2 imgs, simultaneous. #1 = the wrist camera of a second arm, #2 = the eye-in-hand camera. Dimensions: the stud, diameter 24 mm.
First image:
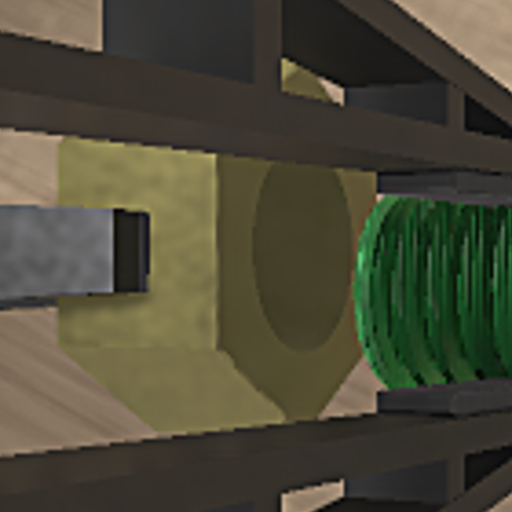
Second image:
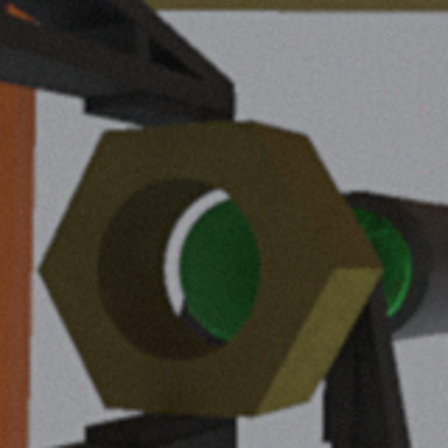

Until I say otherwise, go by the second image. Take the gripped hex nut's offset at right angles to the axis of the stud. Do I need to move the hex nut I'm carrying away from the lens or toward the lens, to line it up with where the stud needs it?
I need to move it away from the lens.

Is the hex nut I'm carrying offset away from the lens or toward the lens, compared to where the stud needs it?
It's offset toward the lens.
